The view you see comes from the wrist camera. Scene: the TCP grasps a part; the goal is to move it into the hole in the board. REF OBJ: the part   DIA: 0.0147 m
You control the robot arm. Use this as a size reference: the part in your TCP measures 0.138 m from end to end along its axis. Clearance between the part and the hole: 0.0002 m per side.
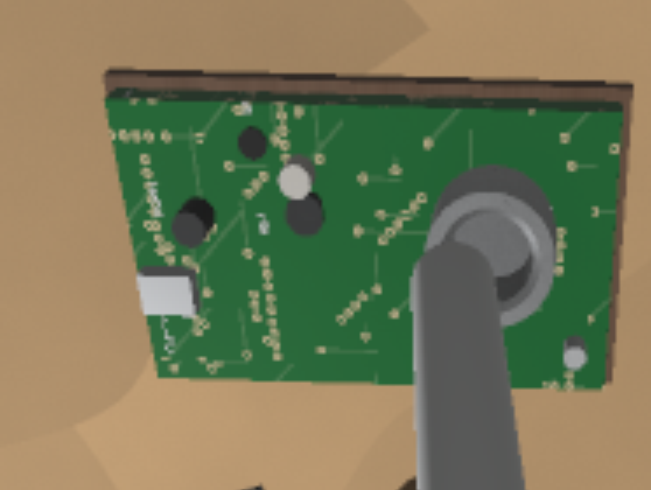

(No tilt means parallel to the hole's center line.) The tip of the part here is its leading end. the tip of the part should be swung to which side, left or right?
right

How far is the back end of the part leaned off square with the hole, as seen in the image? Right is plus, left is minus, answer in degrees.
6°

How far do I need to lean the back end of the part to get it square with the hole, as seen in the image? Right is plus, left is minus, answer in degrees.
-6°

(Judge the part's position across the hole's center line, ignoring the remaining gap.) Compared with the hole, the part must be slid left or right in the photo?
Right

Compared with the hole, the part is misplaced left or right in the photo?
Left

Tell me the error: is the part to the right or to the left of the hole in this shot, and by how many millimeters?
To the left, 5.7 millimeters

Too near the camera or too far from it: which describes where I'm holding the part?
Too far from it.

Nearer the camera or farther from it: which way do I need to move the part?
Nearer the camera.

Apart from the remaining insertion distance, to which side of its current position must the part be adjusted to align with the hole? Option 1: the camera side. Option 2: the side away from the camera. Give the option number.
1
